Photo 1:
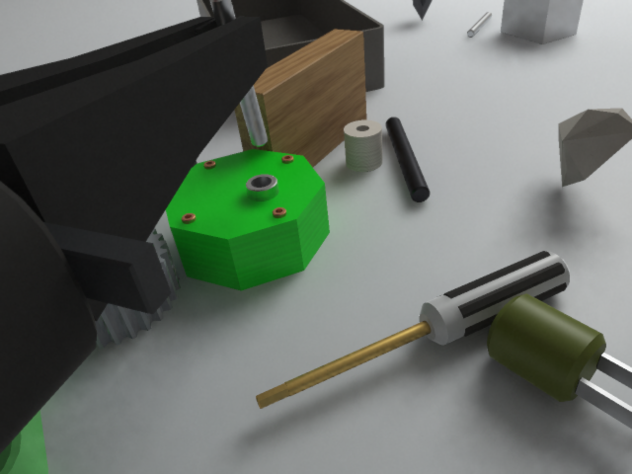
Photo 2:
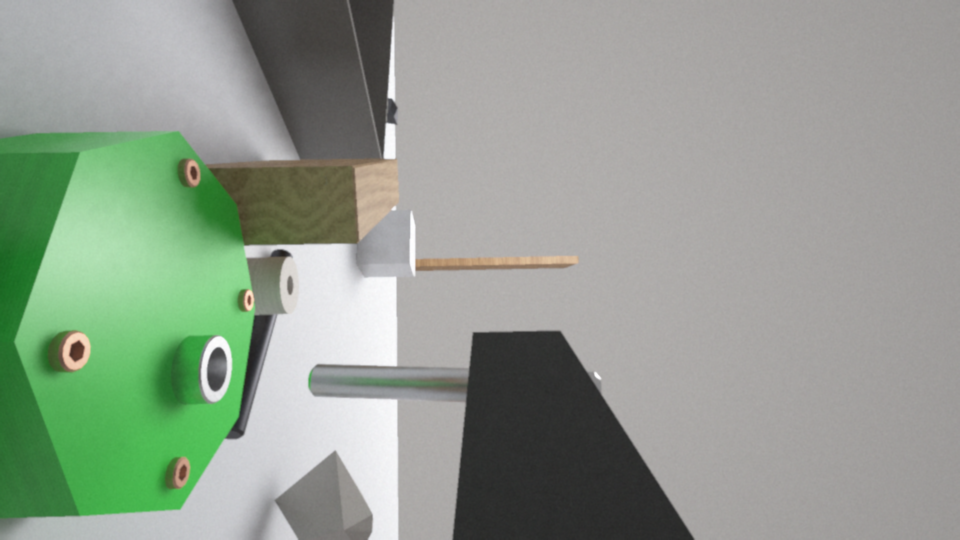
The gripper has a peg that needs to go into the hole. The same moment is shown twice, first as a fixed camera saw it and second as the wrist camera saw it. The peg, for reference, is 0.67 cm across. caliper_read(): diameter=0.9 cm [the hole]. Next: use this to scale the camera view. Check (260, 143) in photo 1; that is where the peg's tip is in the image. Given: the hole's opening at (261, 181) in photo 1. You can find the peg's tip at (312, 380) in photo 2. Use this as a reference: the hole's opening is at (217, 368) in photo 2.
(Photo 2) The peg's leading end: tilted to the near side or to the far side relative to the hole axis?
Far side
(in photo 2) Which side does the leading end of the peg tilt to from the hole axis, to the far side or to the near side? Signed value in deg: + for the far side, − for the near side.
6
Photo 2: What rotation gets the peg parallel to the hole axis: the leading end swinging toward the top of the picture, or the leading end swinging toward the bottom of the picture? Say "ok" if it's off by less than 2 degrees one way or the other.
Down
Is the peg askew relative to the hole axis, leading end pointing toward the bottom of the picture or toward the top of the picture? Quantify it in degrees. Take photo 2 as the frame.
Up, 3 degrees
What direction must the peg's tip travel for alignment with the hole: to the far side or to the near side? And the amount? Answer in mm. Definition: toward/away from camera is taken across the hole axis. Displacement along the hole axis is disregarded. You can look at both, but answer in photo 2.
Near side, 1.6 mm
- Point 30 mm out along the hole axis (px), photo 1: (248, 116)
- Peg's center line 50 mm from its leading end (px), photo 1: (225, 17)
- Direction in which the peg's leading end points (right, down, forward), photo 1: [0.16, 0.72, 0.68]
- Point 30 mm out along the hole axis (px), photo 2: (367, 365)
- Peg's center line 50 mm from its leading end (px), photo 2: (561, 388)
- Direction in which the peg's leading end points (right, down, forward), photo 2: [-0.99, -0.01, 0.10]
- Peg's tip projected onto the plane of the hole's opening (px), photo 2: (220, 382)
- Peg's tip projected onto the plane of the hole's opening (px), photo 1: (267, 183)
